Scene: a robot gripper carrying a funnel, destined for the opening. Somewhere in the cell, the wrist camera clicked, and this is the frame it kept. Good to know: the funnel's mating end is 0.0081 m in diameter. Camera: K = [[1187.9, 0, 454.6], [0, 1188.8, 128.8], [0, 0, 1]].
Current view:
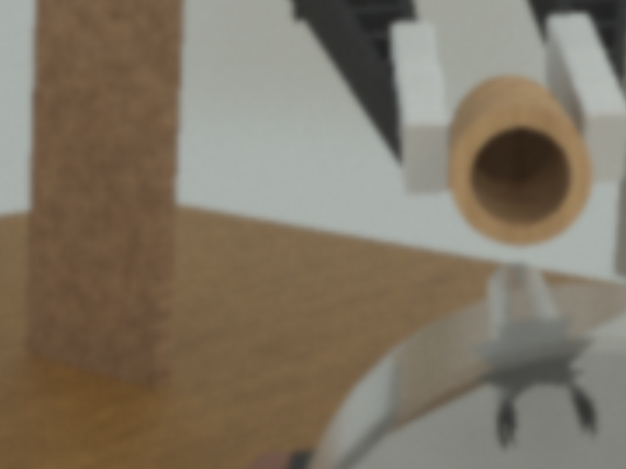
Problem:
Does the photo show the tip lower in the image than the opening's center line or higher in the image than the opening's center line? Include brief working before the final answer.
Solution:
Tip at (516, 290), opening at (521, 176)
Gap along the axis ≈ 11.4 mm
Pushed straight in, it lands at (511, 263)
Its miss has a component of 86.7 px toward the bottom of the picture
Scale that way ≈ 8.16 px/mm
Offset = 86.7 / 8.16 = 10.6 mm
Answer: lower
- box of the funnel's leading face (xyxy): [487, 262, 545, 318]
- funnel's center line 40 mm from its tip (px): (549, 437)
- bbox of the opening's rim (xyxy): [470, 126, 571, 225]
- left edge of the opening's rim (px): (470, 176)
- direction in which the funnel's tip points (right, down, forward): [-0.01, -0.15, 0.99]
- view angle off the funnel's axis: 17°
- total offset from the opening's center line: 10.7 mm
